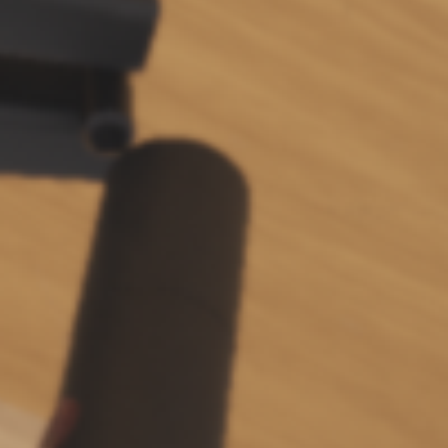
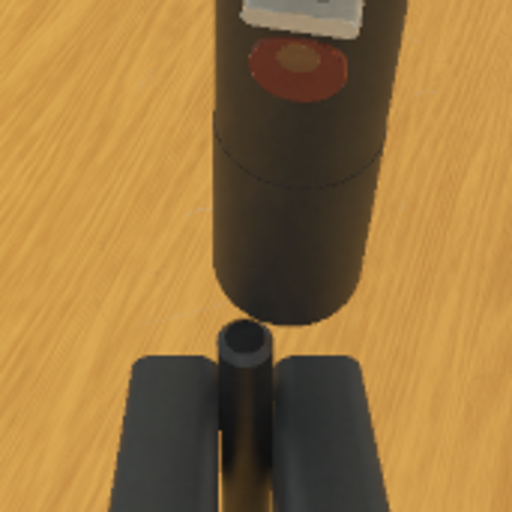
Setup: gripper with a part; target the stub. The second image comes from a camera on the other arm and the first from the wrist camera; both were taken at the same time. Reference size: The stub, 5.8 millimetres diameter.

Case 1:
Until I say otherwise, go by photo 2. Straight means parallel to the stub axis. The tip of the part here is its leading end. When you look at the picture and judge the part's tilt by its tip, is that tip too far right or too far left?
The tip is too far left.
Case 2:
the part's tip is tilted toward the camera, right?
no
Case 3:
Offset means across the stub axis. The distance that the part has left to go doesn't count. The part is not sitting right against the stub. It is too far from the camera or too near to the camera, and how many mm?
Too far from the camera, by 8.6 mm.
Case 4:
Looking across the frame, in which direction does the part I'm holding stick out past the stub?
To the right.
